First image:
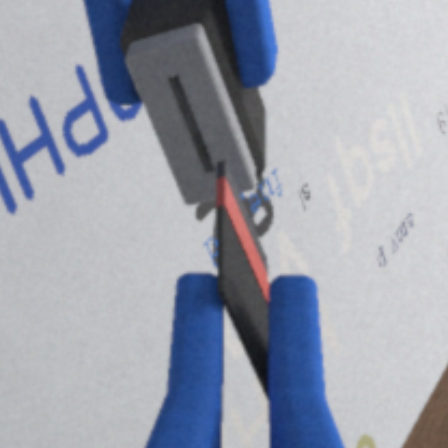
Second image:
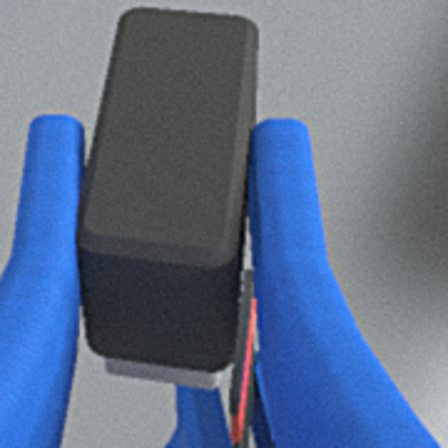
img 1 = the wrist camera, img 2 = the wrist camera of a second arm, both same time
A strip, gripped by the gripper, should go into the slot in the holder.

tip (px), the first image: (242, 211)
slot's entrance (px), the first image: (191, 126)
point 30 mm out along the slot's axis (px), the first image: (176, 252)
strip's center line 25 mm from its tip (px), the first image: (246, 341)
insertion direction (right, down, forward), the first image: [0.10, -0.45, 0.88]
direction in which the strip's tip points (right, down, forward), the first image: [0.07, -0.44, 0.89]
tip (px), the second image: (241, 330)
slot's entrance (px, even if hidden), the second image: (176, 265)
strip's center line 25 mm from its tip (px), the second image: (246, 438)
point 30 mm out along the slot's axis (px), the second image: (181, 410)
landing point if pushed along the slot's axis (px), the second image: (244, 237)
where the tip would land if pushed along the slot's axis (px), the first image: (245, 139)
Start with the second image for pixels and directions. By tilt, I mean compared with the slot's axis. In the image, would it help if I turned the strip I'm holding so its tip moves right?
Yes
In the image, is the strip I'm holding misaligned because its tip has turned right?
No
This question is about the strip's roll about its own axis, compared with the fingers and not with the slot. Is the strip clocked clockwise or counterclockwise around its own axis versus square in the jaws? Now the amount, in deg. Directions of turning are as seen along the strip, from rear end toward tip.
counterclockwise, 20°
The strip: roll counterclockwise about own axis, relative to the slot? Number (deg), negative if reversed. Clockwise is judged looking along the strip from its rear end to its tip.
2
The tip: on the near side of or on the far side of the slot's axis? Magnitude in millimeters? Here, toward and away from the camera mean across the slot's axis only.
far side, 3.6 mm
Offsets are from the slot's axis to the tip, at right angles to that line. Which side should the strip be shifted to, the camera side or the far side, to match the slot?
The camera side, 3.6 mm.
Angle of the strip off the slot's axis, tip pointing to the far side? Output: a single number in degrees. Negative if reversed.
0
